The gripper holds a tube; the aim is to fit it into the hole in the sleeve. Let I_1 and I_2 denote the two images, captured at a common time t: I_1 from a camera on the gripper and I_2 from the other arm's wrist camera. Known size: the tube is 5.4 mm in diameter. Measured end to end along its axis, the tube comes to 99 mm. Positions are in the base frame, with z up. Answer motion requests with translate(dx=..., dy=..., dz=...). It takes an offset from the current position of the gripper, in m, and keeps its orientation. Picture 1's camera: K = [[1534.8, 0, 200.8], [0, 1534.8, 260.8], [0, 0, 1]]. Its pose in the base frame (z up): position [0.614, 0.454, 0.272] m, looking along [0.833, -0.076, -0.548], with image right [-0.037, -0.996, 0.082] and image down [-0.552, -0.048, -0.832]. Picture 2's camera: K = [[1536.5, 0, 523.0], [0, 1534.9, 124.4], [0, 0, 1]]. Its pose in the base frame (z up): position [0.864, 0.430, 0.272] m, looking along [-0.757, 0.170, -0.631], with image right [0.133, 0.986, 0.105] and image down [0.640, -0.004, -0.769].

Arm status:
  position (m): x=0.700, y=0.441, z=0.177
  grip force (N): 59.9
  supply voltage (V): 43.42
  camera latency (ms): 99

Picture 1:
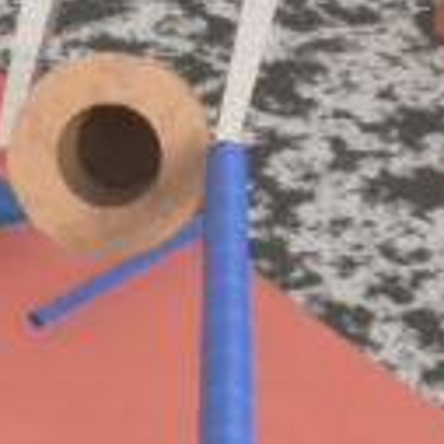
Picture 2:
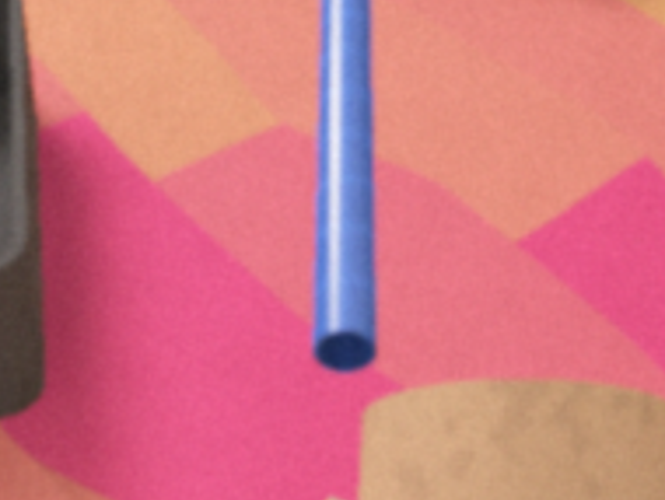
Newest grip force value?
59.9 N
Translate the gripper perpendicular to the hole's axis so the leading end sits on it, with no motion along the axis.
translate(dx=0.001, dy=0.015, dz=-0.001)
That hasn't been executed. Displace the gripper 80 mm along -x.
translate(dx=-0.080, dy=0.000, dz=0.000)
